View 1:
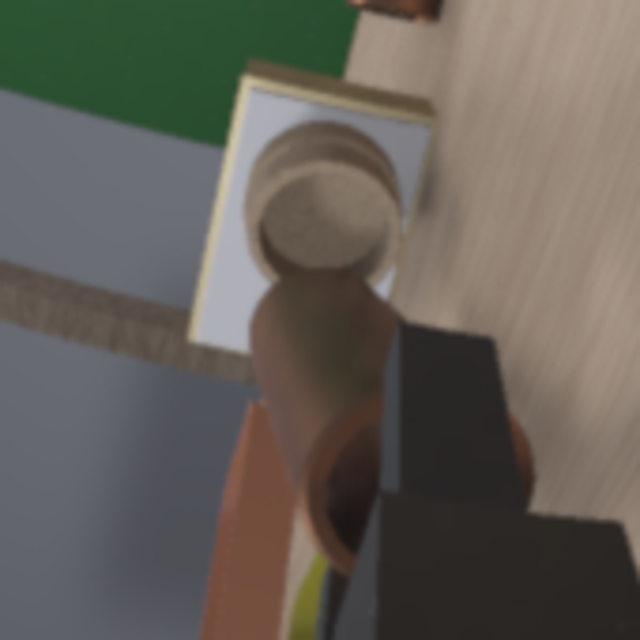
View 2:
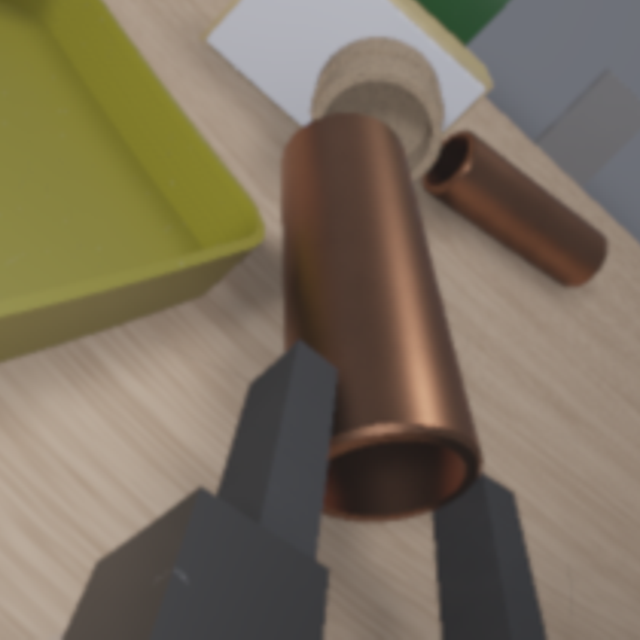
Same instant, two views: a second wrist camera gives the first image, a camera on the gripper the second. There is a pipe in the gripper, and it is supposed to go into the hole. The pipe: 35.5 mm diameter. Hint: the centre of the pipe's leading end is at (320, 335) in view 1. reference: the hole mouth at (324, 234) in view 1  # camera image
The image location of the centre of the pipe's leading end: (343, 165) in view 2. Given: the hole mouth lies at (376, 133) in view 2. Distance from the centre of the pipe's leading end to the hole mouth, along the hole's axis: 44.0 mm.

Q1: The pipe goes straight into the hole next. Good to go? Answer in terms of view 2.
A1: No. Swing the pipe's rear end 8 degrees to the left and 12 degrees toward the viewer, pivoting on its tip. Move the pipe 8.9 mm to the right and 5.8 mm away from the viewer. Then push it straight in.
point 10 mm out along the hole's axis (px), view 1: (324, 247)
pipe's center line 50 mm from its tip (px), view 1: (357, 393)
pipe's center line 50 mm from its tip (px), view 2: (360, 289)
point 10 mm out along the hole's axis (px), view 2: (375, 143)
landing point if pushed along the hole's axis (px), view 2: (351, 114)
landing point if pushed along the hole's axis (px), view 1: (319, 268)
